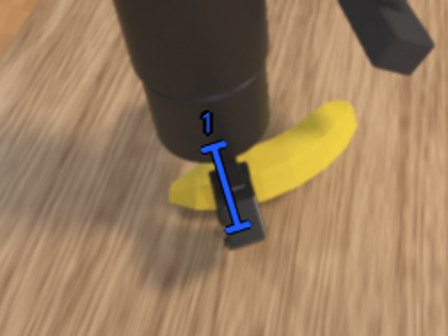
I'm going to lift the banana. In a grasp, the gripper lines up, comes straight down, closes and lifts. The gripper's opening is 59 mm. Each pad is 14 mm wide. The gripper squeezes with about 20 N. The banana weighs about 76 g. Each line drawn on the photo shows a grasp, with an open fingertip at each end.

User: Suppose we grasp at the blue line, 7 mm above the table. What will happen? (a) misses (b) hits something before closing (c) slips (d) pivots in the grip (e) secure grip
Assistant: e
